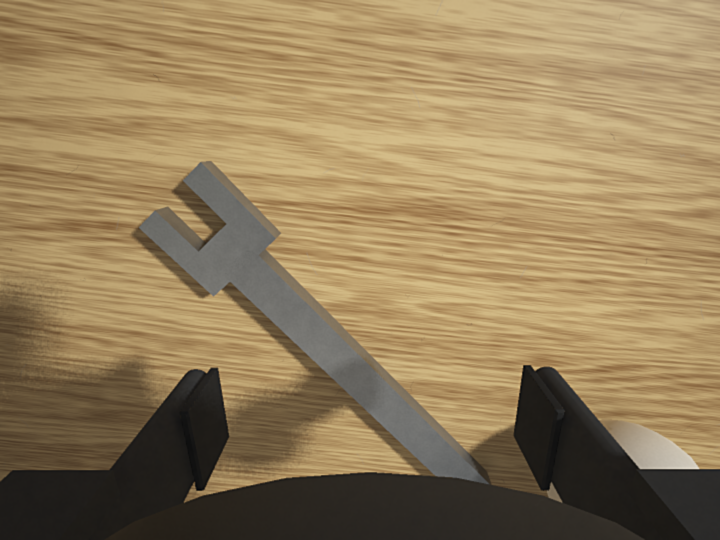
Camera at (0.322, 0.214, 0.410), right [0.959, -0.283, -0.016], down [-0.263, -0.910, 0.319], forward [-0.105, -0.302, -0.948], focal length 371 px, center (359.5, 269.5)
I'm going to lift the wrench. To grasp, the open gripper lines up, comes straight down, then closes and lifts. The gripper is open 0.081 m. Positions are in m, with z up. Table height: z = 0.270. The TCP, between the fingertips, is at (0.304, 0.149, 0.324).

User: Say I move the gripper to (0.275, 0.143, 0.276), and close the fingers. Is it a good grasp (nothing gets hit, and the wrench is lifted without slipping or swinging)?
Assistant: Yes
